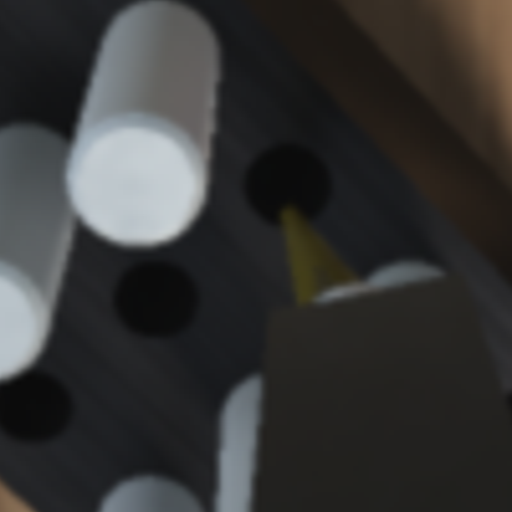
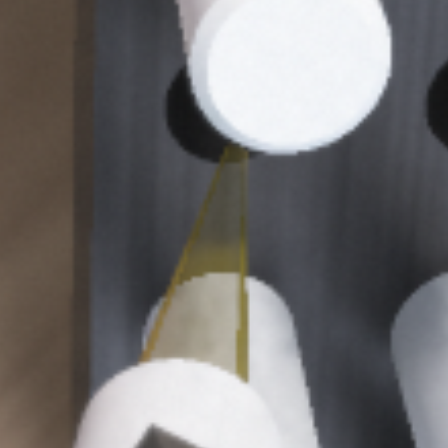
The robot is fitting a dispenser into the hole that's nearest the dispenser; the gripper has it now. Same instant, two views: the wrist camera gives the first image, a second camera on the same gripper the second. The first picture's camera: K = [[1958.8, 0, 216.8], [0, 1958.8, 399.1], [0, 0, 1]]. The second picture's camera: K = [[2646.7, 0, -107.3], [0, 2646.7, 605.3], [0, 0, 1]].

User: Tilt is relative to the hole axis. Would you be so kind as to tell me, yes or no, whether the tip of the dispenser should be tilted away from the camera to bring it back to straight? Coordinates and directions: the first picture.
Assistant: No
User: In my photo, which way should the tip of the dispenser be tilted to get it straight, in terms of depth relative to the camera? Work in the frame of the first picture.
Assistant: Toward the camera
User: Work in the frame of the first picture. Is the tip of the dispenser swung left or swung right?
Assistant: It's swung left.
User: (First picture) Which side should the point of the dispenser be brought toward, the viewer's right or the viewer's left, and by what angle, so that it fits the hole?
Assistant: The viewer's right, 7°
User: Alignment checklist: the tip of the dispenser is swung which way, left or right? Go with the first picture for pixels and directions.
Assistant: left
